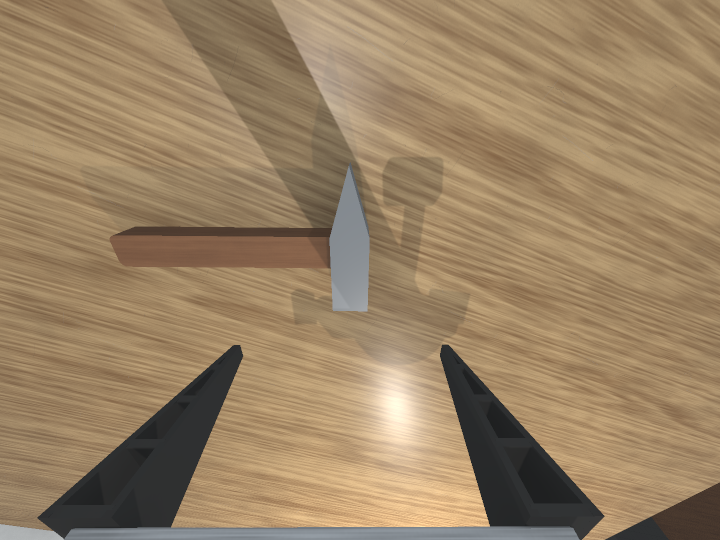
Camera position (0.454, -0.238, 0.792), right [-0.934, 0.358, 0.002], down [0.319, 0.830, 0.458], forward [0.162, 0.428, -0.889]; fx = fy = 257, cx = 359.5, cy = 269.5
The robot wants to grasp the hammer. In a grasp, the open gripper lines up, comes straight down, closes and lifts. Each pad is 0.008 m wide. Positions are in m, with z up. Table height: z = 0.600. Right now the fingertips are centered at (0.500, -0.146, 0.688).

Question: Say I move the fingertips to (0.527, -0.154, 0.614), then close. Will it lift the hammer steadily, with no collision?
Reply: No
